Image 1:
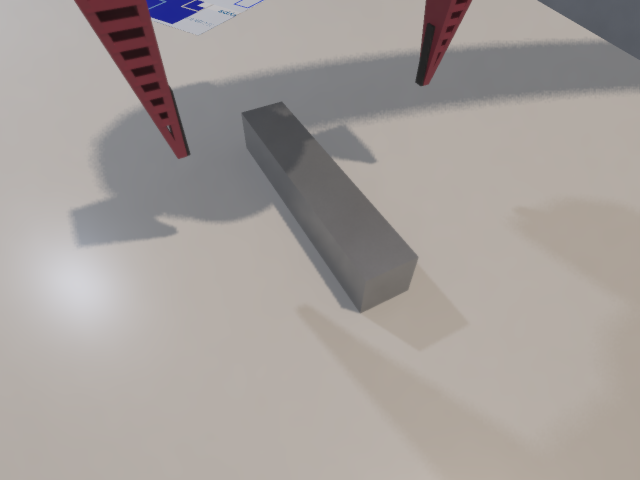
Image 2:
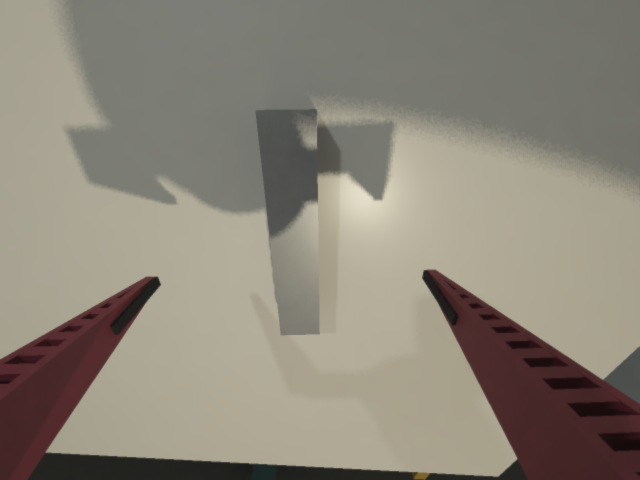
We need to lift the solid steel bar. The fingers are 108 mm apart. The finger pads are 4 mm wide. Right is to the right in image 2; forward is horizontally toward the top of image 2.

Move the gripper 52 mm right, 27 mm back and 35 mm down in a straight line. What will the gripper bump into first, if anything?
The solid steel bar
